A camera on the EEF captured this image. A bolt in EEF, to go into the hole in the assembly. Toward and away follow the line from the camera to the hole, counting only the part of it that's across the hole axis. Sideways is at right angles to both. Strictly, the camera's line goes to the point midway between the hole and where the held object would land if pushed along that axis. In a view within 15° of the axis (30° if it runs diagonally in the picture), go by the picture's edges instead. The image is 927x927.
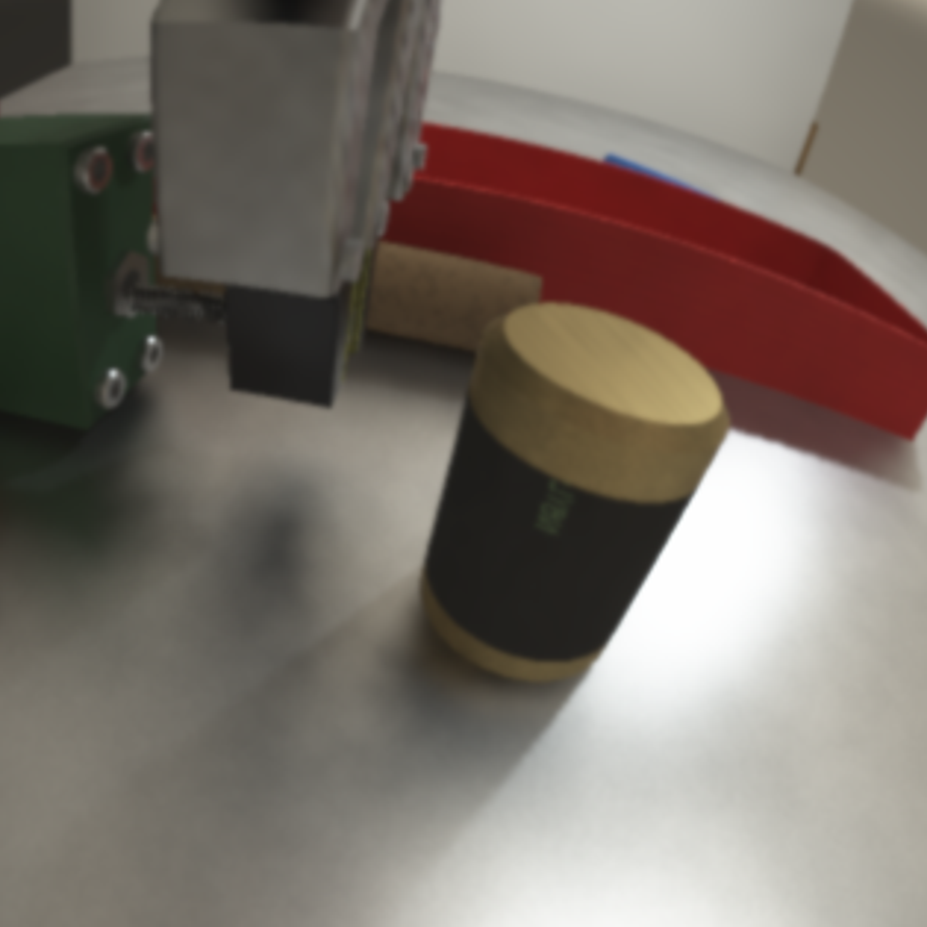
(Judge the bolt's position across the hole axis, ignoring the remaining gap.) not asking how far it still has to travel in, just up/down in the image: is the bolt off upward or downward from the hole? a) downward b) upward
a
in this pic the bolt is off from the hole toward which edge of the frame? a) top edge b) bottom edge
b
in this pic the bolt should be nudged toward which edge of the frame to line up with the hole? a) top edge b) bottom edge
a
